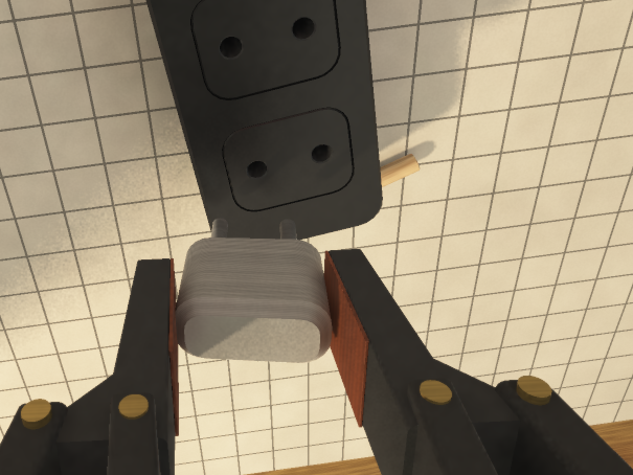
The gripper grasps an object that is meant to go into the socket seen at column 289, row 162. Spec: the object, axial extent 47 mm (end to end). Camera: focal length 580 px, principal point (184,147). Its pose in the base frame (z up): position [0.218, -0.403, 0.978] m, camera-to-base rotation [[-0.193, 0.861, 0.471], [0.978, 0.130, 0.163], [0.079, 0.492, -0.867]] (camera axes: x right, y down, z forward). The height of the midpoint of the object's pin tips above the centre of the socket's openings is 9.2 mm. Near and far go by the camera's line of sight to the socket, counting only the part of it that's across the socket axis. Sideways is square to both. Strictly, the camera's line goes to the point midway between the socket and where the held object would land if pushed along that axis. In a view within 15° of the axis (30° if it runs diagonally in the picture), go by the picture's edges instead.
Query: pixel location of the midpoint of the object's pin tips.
(253,224)

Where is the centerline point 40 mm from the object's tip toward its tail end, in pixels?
(251,318)

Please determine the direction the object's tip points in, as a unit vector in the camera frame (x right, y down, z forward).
[0.12, -0.41, 0.91]

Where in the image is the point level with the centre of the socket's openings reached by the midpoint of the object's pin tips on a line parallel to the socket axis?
(248,205)

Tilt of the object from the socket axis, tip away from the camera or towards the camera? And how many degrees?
Away, 9°

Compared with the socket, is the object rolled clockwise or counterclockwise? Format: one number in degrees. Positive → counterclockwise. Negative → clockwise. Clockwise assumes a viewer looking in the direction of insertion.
-11

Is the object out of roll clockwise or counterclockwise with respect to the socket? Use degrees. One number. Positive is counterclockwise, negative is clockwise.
-11

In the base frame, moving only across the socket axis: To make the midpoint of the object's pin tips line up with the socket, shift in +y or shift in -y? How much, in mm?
+y, 8 mm

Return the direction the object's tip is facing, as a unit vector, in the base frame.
[0.05, 0.21, -0.98]

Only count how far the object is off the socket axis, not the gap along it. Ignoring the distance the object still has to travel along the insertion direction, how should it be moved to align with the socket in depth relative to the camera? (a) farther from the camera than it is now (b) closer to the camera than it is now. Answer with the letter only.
b

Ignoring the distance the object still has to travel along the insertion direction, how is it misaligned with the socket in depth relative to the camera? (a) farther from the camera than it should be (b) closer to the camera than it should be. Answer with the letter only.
a

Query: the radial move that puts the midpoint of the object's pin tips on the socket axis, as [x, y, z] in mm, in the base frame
[-16.5, 8.2, 0.0]

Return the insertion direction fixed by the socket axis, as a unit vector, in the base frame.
[0.00, 0.00, -1.00]
